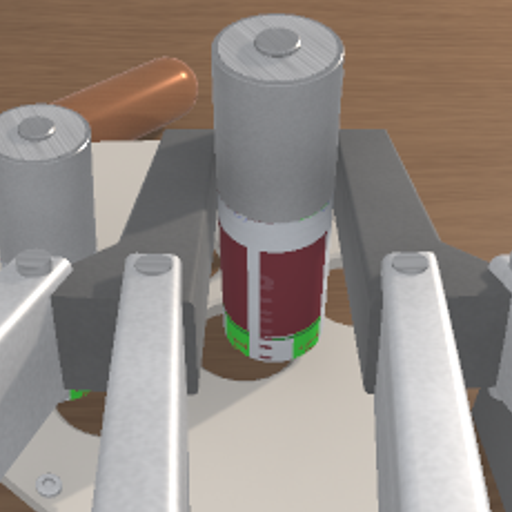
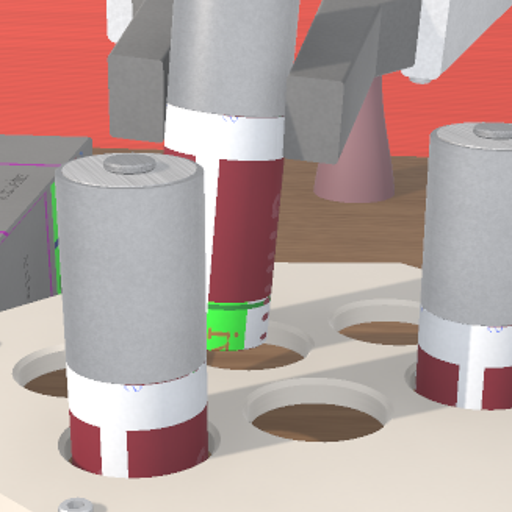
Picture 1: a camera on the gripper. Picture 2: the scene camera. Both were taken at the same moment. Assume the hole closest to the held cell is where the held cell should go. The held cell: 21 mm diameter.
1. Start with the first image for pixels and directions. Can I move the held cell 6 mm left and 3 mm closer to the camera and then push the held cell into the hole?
No. Swing the held cell's top 4° right and 6° farther from the camera, pivoting on its tip. Then make that move, and push it straight in.
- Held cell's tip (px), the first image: (273, 323)
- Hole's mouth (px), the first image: (242, 336)
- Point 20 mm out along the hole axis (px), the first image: (247, 268)
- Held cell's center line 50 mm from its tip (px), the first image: (276, 143)
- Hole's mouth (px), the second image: (246, 343)
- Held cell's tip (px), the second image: (209, 334)
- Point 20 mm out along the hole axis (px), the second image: (246, 239)
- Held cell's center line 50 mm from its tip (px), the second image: (232, 54)
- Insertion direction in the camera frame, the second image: [-0.02, 0.92, 0.40]
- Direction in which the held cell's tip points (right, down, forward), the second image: [-0.10, 0.94, 0.32]
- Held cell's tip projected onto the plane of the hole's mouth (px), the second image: (209, 345)
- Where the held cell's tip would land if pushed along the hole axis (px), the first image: (272, 330)
